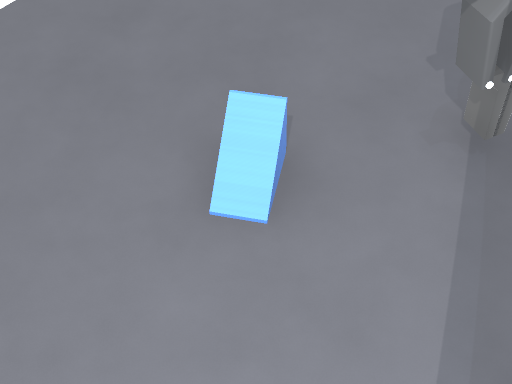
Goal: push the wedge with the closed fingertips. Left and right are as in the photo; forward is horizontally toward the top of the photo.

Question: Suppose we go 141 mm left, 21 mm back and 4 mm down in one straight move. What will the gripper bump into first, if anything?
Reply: The wedge
